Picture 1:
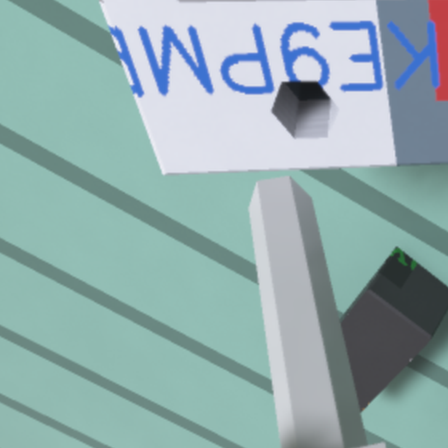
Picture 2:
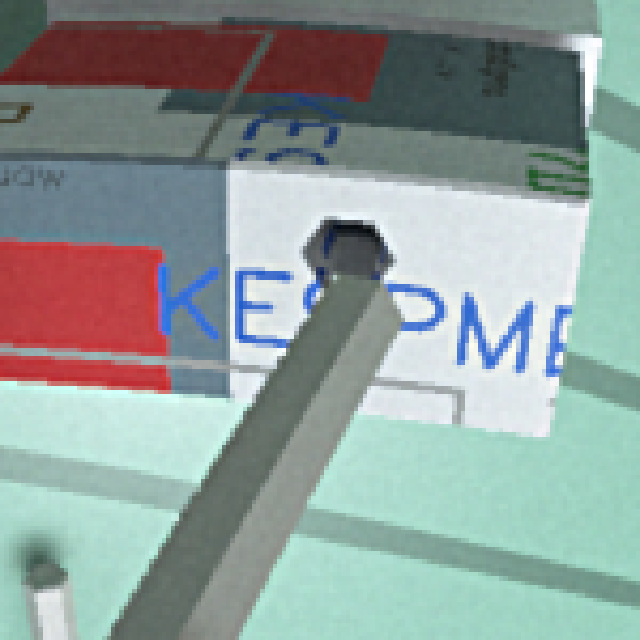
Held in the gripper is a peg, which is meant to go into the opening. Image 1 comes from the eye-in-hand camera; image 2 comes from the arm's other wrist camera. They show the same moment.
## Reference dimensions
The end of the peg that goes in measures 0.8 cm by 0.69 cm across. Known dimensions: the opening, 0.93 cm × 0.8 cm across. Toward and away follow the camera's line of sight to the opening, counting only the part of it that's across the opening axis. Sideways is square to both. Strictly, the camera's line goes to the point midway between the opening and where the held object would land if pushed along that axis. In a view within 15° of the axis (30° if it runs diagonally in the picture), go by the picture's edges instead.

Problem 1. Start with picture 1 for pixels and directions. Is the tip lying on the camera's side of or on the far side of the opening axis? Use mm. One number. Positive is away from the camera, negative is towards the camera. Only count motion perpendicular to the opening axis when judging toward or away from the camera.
4.7
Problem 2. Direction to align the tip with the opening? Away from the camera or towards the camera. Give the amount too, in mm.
towards, 4.7 mm
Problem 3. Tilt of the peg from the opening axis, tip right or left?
left
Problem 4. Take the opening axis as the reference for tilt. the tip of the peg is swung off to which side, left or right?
left
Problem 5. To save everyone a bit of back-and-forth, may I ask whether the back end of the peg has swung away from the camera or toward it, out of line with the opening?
Toward
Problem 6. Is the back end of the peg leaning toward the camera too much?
Yes
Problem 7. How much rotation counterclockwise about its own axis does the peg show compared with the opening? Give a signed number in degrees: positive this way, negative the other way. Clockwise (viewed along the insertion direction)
2
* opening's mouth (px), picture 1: (305, 110)
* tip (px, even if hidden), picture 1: (280, 200)
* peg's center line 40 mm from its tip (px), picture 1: (318, 412)
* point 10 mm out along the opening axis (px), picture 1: (301, 147)
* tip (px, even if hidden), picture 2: (360, 309)
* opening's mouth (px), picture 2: (347, 256)
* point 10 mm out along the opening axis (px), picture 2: (332, 308)
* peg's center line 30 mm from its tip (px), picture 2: (230, 531)
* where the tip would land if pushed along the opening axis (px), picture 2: (382, 224)
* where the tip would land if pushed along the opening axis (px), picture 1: (288, 138)
